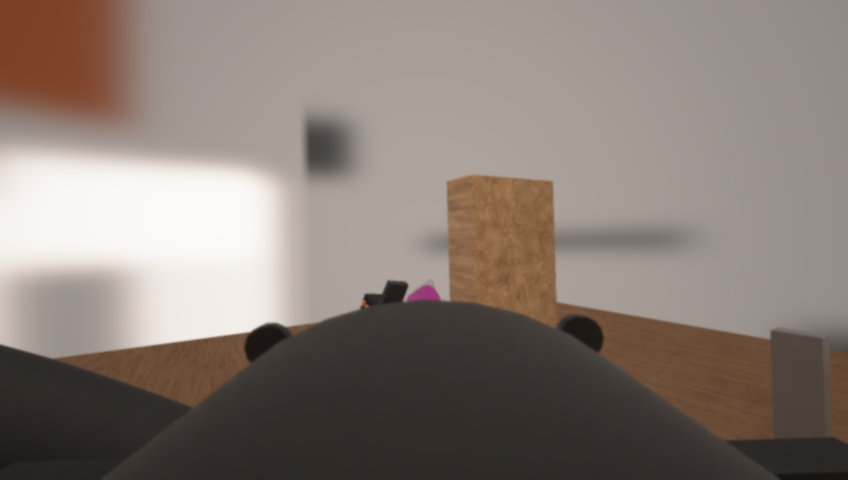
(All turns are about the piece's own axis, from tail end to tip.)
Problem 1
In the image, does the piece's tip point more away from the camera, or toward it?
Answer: Away
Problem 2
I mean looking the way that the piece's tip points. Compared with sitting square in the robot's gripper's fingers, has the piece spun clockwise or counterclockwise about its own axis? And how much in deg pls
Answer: Counterclockwise, 31.7°
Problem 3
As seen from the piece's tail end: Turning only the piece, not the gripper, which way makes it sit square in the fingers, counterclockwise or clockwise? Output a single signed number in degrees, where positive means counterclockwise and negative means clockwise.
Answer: -31.7
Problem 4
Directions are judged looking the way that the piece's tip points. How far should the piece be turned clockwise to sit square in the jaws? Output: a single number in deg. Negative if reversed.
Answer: 31.7
